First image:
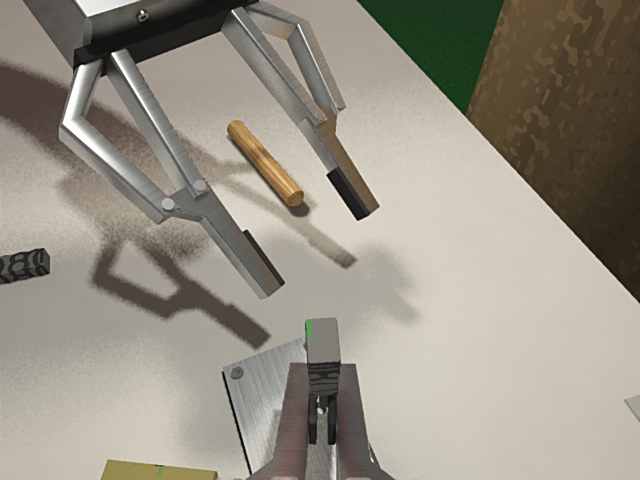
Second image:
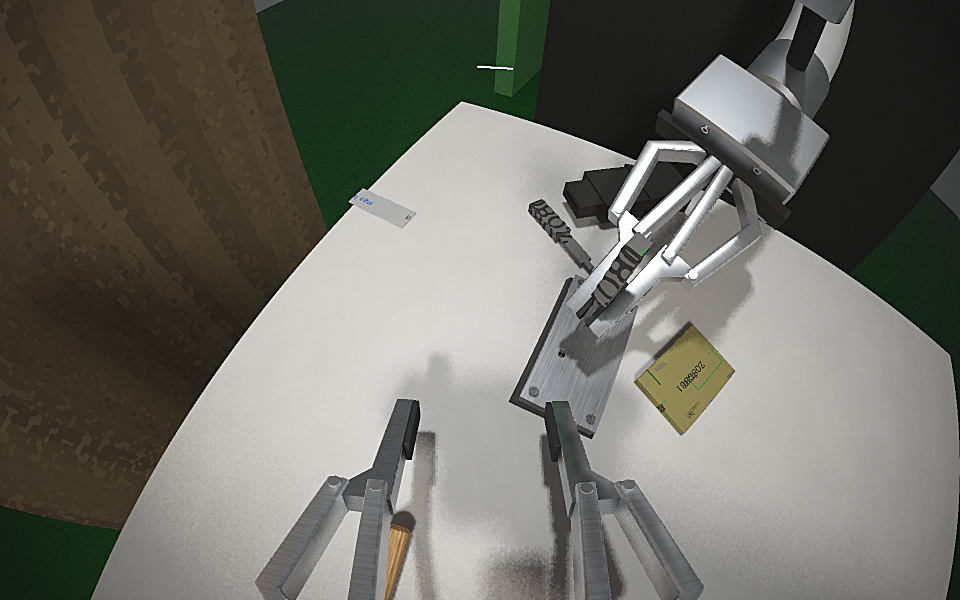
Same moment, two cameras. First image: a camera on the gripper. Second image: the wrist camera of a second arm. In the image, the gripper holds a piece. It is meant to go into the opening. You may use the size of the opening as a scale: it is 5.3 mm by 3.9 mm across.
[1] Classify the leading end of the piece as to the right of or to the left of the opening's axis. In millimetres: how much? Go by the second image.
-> right, 2.1 mm
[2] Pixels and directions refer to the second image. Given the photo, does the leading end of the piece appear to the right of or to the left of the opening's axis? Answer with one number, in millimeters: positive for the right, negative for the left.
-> +2.1
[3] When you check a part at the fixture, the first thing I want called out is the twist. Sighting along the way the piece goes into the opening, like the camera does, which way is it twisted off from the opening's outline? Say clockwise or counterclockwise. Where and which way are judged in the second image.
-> clockwise
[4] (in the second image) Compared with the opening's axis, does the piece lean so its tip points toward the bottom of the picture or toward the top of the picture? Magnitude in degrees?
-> down, 6 degrees
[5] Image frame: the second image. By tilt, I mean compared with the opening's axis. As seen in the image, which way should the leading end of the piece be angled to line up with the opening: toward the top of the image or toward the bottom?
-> top
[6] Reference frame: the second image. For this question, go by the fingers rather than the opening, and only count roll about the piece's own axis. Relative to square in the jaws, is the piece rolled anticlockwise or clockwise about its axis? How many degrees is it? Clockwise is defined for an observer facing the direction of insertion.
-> anticlockwise, 5 degrees
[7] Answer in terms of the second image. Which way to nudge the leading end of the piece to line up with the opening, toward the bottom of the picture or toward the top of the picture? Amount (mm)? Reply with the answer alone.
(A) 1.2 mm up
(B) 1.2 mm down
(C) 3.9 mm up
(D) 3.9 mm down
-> D
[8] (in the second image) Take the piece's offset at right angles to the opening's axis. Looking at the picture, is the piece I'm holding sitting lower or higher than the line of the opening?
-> higher
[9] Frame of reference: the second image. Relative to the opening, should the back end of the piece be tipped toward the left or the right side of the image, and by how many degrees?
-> Toward the left side, 3 degrees
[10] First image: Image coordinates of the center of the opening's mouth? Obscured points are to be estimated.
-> [321, 407]
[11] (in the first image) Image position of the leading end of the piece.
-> [322, 398]
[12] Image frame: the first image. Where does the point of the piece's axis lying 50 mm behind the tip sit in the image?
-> [322, 358]
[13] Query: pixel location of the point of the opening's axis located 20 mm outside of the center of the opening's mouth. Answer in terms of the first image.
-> [319, 391]
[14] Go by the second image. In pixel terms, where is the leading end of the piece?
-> [578, 329]
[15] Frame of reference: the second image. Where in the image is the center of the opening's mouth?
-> [562, 353]
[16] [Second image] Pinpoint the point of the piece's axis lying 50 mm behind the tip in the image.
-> [621, 269]
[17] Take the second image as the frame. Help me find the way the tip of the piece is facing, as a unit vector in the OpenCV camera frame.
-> [-0.17, 0.56, 0.81]
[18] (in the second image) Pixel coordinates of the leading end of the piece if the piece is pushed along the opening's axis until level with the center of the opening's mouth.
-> [565, 347]
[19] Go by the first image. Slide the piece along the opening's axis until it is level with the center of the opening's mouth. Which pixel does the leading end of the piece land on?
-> [324, 417]
